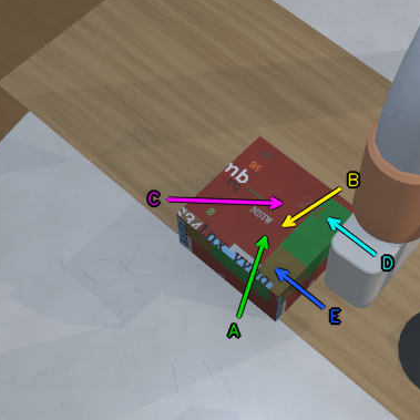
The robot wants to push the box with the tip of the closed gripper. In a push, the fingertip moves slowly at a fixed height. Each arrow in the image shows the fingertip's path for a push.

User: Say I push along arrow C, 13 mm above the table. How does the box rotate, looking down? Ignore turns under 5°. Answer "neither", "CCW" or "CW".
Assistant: CW
